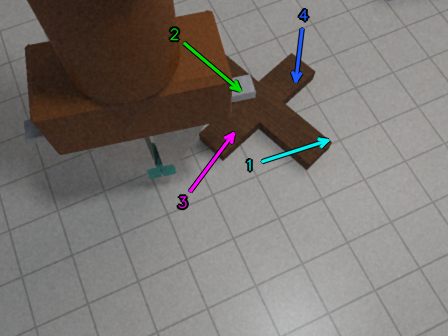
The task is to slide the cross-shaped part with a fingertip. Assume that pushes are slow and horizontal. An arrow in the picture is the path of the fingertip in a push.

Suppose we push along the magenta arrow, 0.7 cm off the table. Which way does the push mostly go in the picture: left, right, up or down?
up

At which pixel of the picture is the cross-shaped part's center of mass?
(258, 105)

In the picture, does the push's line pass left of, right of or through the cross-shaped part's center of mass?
Through it

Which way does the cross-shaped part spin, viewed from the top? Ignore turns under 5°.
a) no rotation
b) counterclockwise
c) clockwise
a
